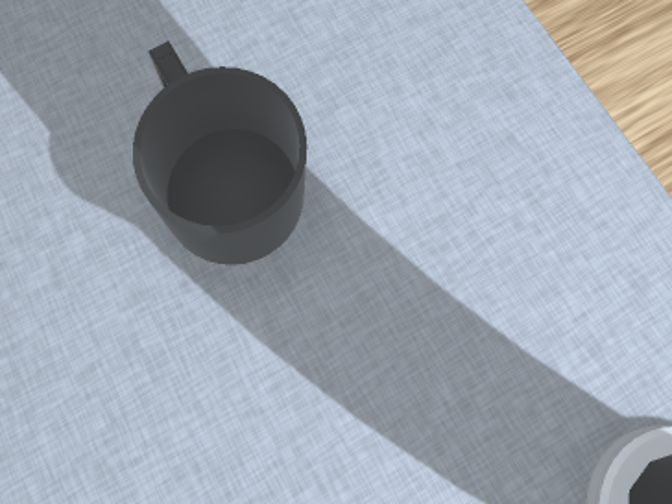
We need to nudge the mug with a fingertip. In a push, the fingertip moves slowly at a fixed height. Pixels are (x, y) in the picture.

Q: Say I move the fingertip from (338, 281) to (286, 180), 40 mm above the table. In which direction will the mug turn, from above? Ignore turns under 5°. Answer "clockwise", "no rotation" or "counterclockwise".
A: counterclockwise

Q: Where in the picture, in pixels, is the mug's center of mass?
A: (222, 166)

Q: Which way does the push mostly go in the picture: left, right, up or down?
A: up
